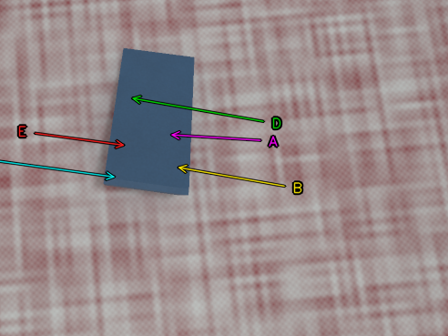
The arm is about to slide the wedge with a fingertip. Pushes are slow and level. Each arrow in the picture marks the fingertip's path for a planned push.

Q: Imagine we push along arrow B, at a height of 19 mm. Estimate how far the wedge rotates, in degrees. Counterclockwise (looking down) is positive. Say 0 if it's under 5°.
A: -24
